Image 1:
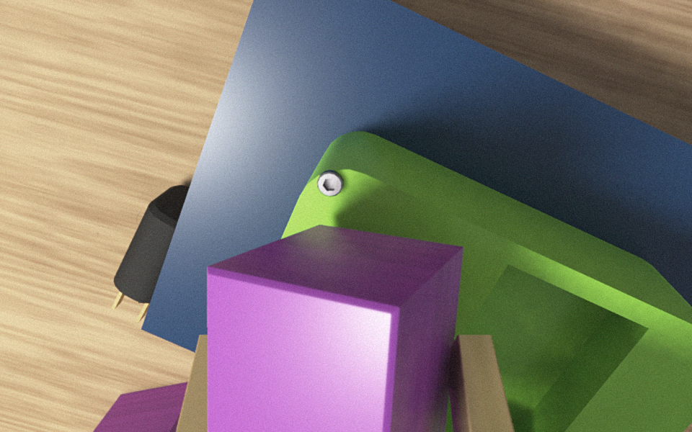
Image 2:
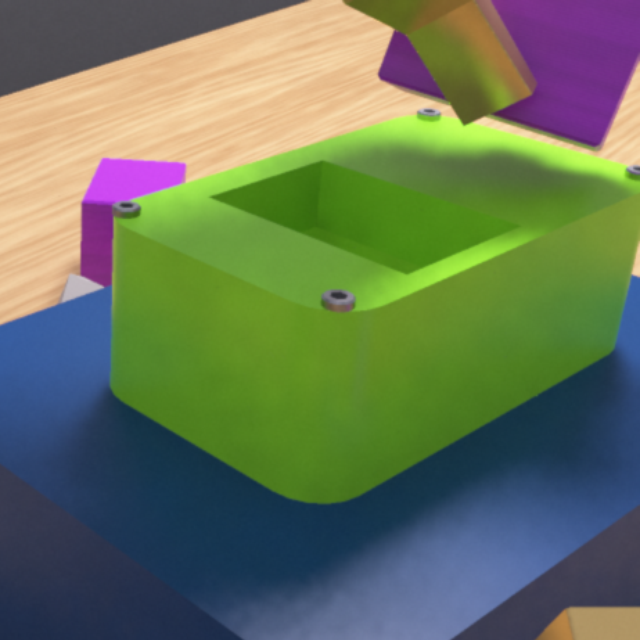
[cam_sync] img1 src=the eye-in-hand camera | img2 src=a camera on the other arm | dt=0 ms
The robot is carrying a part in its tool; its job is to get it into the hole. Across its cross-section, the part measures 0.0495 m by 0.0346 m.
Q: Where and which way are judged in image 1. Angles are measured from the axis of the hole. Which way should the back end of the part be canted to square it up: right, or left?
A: It should be canted right.
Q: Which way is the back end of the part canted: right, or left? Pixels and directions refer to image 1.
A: It's canted left.
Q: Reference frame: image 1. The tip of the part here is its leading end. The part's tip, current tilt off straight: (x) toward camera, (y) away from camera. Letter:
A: y
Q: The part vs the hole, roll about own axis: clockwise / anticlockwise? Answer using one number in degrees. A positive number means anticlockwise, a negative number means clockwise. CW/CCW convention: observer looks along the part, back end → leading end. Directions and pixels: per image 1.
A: 24
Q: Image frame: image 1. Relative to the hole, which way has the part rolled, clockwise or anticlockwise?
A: Anticlockwise
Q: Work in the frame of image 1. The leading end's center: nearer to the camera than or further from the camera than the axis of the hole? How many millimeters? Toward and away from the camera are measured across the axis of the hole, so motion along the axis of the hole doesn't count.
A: 25.7 mm nearer
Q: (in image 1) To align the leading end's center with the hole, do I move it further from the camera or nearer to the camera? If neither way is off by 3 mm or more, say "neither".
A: Further
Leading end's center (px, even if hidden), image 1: (381, 335)
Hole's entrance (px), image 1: (521, 375)
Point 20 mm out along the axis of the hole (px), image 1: (538, 431)
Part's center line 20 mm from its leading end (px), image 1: (345, 371)
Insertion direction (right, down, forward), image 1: [0.11, -0.36, 0.93]
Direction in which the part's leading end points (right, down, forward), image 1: [0.42, -0.16, 0.89]
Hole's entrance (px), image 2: (360, 211)
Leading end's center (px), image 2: (490, 116)
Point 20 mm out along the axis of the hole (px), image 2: (370, 122)
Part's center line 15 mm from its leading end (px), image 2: (516, 53)
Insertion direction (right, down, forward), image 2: [0.00, 0.89, 0.46]
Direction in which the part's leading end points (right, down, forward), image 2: [-0.30, 0.92, 0.24]
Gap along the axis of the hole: 13.6 mm
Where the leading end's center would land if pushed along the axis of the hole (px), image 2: (481, 172)
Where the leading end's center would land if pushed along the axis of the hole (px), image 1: (384, 305)
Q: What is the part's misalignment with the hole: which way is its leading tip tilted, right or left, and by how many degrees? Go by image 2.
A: Left, 13 degrees
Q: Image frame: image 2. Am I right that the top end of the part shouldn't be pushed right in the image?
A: Yes
